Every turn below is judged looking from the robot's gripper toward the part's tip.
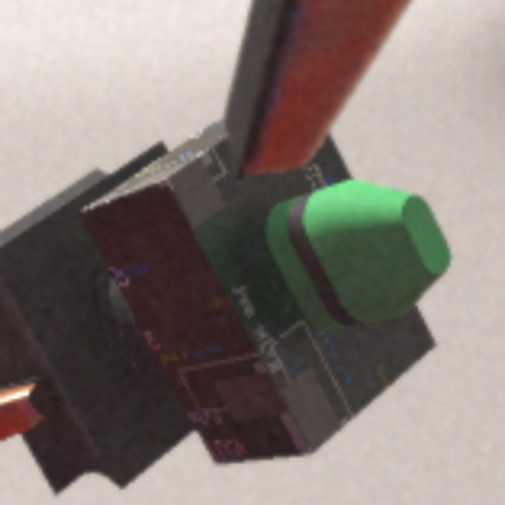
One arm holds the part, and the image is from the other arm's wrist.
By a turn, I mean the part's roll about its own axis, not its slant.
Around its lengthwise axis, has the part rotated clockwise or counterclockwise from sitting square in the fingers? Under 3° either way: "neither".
counterclockwise
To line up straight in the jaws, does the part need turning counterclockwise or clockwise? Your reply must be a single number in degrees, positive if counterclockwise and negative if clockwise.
-6.8
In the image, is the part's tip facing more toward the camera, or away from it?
toward
